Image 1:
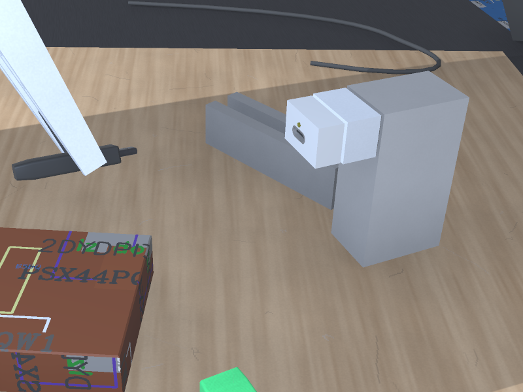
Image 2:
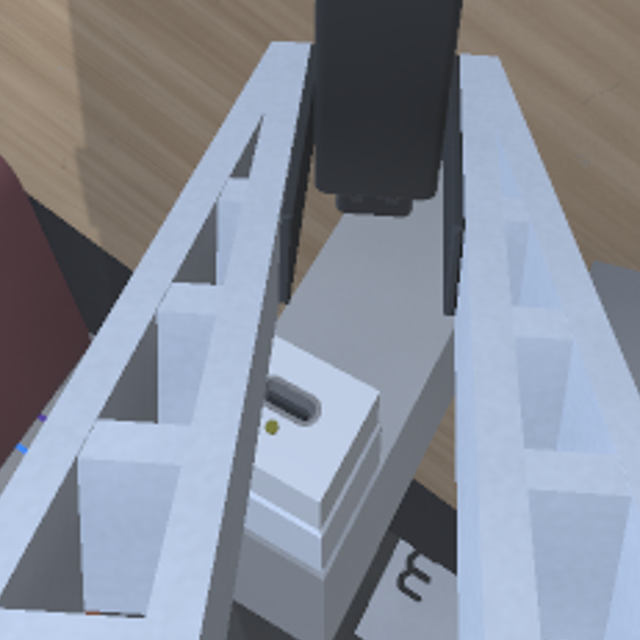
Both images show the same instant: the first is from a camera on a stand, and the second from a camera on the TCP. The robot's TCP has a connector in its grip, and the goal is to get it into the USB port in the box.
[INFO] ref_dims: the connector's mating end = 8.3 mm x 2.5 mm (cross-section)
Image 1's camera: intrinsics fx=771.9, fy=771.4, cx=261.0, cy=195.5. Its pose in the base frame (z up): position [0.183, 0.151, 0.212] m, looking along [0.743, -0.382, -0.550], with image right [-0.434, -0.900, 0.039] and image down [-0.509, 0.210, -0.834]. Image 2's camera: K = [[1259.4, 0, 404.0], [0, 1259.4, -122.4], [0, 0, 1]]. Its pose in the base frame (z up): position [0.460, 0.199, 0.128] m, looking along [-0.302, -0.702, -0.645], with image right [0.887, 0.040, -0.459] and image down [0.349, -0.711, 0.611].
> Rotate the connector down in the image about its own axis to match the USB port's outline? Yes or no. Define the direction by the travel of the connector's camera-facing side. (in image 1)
Yes
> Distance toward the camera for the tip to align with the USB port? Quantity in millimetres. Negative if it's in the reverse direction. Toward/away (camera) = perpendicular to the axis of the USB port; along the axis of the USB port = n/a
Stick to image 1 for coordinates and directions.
+10.7
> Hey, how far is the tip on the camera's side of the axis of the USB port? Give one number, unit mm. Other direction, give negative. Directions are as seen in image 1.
-10.7
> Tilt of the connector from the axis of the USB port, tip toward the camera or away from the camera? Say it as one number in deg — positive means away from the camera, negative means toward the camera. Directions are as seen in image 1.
-1
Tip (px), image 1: (134, 150)
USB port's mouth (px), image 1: (298, 134)
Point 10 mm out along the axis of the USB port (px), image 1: (276, 139)
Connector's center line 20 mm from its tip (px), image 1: (81, 159)
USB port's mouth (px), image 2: (288, 400)
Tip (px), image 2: (374, 206)
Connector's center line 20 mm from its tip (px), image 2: (381, 97)
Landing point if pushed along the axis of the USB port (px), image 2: (363, 441)
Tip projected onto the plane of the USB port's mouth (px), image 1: (284, 121)
